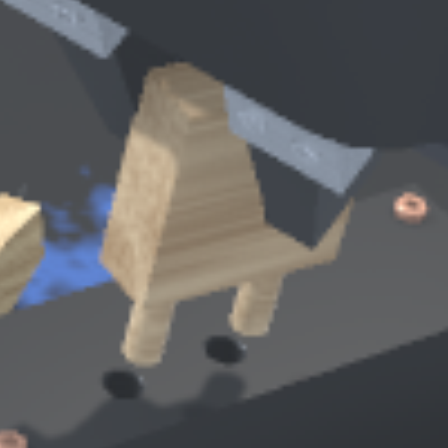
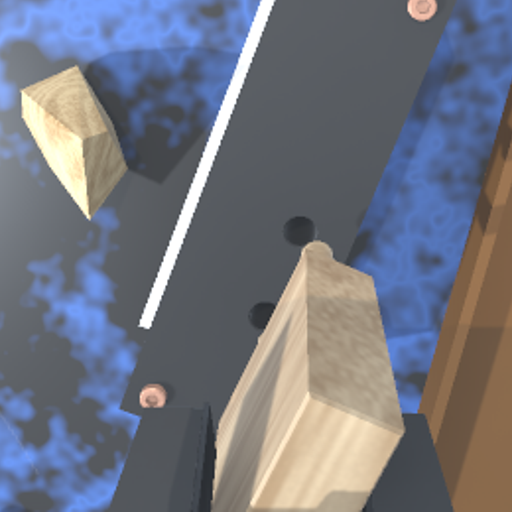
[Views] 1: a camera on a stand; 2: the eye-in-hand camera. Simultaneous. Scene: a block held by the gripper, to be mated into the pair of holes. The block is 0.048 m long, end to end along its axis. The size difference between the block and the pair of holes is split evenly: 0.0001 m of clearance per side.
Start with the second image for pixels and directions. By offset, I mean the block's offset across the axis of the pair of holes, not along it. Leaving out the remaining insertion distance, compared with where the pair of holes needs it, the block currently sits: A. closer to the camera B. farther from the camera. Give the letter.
B
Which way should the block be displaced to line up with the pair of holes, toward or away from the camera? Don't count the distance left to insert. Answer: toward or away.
toward
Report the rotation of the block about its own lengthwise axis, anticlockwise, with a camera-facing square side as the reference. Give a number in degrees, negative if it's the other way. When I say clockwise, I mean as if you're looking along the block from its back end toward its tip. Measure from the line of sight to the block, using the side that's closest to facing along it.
-24.1
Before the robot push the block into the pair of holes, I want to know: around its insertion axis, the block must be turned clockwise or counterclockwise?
Counterclockwise
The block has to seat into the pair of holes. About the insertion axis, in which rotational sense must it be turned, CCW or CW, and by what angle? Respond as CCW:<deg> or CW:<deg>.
CCW:3.8
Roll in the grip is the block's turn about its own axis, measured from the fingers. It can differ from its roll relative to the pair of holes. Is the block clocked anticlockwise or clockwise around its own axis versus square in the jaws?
clockwise
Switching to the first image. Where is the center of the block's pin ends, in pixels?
(195,341)
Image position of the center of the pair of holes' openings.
(174,366)
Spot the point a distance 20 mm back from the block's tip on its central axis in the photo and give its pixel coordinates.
(225,232)
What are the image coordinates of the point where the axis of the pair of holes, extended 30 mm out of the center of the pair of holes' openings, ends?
(218,204)
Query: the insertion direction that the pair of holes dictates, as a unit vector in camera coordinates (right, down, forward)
[-0.14, 0.65, 0.75]
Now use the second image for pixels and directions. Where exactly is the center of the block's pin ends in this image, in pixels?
(294,298)
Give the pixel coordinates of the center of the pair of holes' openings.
(282,274)
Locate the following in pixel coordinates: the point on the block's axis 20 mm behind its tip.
(294,371)
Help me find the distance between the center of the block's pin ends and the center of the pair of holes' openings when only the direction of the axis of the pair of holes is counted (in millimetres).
6.9 mm
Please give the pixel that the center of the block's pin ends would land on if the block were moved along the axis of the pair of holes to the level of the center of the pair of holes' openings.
(295,278)
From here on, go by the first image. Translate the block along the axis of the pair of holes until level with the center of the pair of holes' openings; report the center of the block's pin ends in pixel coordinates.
(185,377)
